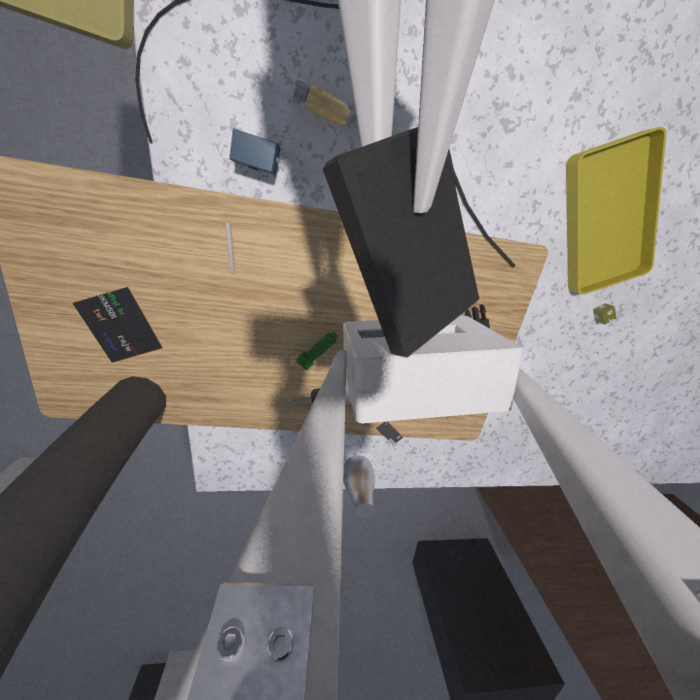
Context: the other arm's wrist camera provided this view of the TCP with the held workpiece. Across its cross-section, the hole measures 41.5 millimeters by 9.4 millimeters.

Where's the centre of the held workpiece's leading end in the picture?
(438,327)
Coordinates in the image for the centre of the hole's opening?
(410,331)
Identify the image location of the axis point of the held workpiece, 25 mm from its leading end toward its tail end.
(418,258)
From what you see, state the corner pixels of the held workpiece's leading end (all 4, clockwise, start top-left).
(396,355), (463,302), (475,302), (407,357)
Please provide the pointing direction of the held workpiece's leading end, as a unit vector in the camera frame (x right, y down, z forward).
[0.36, 0.84, 0.41]
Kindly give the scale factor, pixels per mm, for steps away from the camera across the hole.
0.8
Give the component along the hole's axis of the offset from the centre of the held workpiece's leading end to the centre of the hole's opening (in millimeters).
7
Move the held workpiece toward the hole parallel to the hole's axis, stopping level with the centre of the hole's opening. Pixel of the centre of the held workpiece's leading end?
(436,345)
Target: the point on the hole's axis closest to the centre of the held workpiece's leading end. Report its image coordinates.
(411,315)
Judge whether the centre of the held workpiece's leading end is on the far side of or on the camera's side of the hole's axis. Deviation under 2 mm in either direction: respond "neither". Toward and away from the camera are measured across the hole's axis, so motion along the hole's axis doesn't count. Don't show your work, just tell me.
camera's side
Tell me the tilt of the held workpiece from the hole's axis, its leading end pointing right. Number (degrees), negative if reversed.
18
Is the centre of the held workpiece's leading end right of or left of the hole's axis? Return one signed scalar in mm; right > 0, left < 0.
10
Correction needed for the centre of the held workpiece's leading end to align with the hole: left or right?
left
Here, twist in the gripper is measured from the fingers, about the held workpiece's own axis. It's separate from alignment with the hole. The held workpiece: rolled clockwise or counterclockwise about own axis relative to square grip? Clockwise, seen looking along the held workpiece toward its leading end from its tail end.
clockwise
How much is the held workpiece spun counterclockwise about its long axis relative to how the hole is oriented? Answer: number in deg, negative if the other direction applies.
30
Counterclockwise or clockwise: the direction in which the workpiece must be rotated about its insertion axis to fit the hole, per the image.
clockwise
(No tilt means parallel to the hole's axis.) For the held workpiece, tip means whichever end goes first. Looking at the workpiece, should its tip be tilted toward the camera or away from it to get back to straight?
toward
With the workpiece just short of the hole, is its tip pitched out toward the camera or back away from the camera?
Back away from the camera
